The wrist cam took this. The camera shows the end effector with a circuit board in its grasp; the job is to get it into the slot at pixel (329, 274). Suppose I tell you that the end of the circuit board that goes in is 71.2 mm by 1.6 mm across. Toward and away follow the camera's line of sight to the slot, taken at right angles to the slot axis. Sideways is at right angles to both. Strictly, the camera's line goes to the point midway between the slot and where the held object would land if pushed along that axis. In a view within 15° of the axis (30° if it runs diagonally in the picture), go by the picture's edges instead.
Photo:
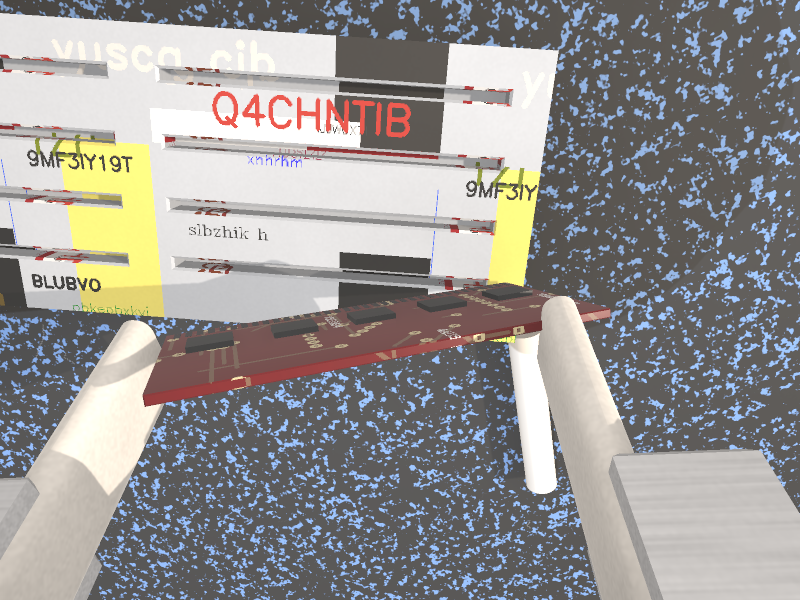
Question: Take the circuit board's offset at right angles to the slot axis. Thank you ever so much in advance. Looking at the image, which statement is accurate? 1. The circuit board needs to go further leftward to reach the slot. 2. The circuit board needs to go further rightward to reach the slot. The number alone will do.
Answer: 1
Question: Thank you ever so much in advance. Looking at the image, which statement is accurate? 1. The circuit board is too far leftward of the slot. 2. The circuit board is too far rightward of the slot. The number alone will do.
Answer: 2
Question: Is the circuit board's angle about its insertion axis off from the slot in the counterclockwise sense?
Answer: Yes.
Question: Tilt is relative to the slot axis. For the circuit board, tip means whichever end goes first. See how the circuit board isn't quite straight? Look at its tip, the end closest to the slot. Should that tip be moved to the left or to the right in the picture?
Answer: Right
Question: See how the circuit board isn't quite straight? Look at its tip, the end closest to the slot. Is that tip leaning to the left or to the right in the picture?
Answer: Left
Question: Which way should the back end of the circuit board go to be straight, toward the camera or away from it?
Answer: Away from the camera, by 18.0°.
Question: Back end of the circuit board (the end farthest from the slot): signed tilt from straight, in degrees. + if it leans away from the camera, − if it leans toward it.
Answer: -18.0°
